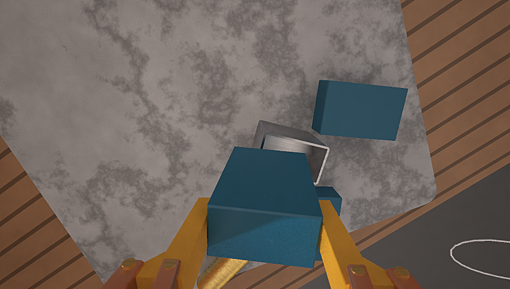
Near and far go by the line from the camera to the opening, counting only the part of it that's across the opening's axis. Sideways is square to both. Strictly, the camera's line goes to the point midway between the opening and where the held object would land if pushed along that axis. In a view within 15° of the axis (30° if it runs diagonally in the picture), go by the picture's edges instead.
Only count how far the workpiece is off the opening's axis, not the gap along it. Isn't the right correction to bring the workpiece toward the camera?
No
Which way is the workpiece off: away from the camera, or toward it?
toward
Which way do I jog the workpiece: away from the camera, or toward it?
away
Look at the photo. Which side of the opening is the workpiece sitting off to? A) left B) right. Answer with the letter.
A
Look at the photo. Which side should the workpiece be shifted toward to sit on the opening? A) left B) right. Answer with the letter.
B
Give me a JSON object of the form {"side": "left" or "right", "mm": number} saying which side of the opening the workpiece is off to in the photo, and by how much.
{"side": "left", "mm": 22}
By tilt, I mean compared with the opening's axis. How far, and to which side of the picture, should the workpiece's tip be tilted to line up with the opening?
9.4° to the left
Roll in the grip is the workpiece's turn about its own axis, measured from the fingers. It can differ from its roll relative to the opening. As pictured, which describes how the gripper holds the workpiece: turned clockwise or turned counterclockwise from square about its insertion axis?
It's held turned clockwise from square.
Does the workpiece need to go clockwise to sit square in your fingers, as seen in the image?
No
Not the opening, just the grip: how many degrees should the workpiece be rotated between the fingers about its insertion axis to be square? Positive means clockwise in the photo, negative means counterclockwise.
-4.0°
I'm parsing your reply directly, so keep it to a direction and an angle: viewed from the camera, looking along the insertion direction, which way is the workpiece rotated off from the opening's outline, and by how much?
counterclockwise 10.4°
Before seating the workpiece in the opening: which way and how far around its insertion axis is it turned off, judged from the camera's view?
counterclockwise 10.4°
